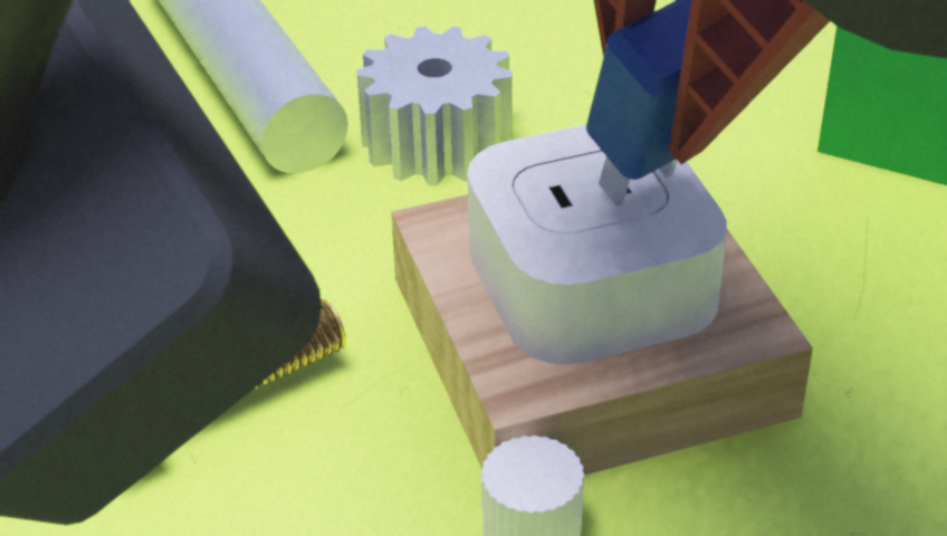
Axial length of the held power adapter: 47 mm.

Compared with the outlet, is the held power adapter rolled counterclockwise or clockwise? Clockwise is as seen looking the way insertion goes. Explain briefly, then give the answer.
Across its lower end, its midline runs from (625, 169) to (644, 192)
Matched to the outlet, that would run from (629, 168) to (640, 193)
So it's rolled about 17° counterclockwise
So: Counterclockwise
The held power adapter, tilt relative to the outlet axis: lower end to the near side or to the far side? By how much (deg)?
19° to the far side
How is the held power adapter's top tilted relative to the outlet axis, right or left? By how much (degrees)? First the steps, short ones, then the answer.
Lower end at (635, 180)
30 mm back along its center line: (663, 92)
If it were straight, that would be at (643, 55)
The difference has a component of 21.1 px right
At about 5.38 px/mm, that's 21.1 / 5.38 = 3.9 mm
Its top leans asin(3.9 / 30) = 7° that way, so its lower end points left
So: 7° right
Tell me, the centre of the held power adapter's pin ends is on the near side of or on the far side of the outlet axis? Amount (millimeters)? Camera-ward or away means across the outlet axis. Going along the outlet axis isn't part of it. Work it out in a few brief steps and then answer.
Lower end at (635, 180), outlet at (590, 190)
Gap along the axis ≈ 1.8 mm
Pushed straight in, it lands at (634, 187)
Its miss has a component of 4.3 px to the far side
Scale that way ≈ 3.06 px/mm
Offset = 4.3 / 3.06 = 1.4 mm
So: 1.4 mm to the far side
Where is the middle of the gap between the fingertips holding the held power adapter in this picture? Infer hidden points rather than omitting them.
(653, 114)
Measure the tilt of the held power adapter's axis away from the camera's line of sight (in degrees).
35
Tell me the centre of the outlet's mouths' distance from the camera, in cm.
33.0 cm
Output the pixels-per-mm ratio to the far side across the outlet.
3.1
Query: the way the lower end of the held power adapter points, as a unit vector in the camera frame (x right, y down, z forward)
[-0.09, 0.49, 0.87]
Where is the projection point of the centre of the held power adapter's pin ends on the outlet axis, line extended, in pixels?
(590, 182)
